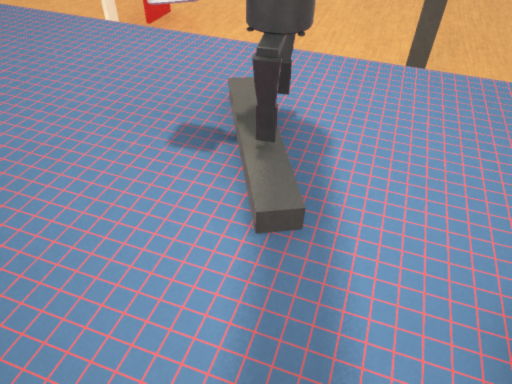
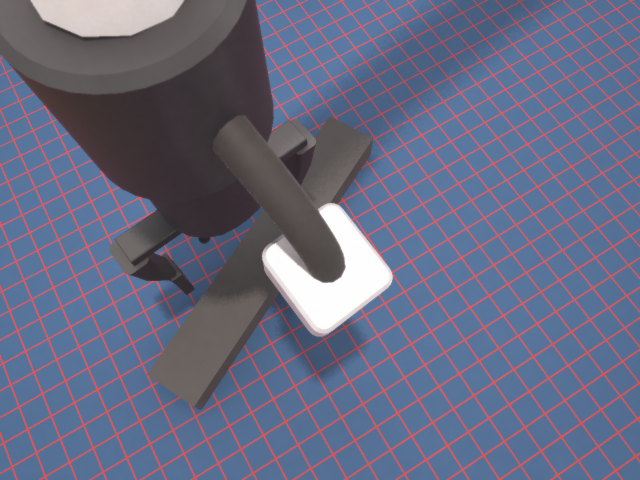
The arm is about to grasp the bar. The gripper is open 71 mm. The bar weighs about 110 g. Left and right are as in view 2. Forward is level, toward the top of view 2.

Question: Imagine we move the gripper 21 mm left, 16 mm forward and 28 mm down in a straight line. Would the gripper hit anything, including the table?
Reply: Yes.
